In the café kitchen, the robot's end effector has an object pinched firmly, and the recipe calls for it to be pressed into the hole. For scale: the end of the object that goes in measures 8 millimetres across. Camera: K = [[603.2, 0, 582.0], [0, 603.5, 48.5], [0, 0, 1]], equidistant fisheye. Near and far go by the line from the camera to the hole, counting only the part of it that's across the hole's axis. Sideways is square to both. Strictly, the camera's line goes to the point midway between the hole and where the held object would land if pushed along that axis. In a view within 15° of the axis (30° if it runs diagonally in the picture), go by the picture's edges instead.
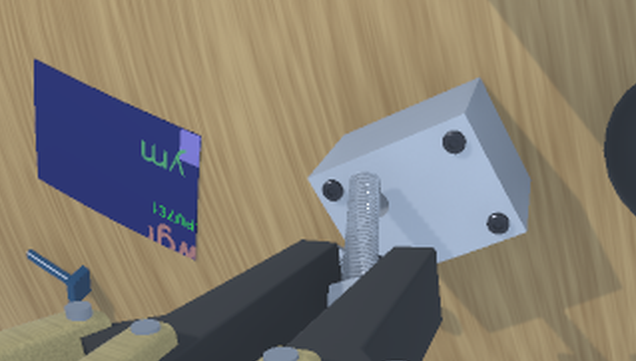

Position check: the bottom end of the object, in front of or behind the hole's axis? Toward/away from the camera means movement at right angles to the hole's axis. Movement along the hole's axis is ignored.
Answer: In front
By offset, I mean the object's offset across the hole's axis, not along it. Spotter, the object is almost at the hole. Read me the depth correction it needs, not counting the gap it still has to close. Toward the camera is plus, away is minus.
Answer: -7.5 mm
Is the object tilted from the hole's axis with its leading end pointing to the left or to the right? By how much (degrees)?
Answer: Left, 19°
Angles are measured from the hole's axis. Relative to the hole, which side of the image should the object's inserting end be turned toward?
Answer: Right
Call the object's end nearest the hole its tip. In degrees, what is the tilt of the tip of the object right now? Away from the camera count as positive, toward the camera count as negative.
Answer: -10°
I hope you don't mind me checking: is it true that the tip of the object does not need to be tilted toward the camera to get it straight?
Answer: Yes
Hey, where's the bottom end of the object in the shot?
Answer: (365, 181)
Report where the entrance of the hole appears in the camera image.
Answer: (373, 203)
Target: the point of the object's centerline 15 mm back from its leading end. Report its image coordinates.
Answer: (362, 226)
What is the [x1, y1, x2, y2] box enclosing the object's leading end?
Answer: [350, 170, 380, 191]
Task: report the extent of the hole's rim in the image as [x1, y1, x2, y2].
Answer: [358, 189, 388, 217]
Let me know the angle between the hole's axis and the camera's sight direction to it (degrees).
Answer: 33°
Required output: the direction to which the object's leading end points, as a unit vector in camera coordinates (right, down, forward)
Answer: [-0.22, -0.54, 0.82]
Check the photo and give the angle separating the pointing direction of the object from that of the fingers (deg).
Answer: 37°
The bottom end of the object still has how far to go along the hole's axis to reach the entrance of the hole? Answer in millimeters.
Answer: 4.6 mm
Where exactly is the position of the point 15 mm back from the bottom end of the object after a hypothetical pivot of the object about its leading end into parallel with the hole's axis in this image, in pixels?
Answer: (347, 209)
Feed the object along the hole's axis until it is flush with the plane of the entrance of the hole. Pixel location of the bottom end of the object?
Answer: (370, 173)
